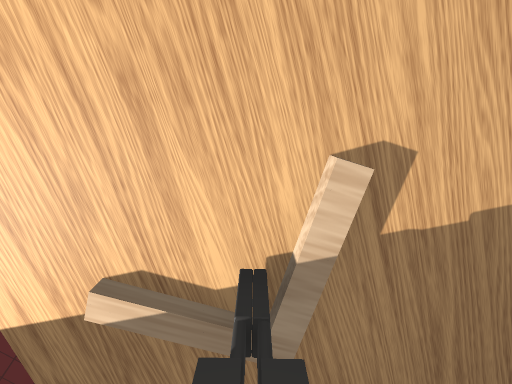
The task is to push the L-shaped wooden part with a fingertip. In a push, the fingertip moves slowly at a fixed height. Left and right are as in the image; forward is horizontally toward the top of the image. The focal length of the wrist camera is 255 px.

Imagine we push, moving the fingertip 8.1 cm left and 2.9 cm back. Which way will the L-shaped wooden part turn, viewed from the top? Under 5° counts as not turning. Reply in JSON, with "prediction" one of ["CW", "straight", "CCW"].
{"prediction": "CCW"}
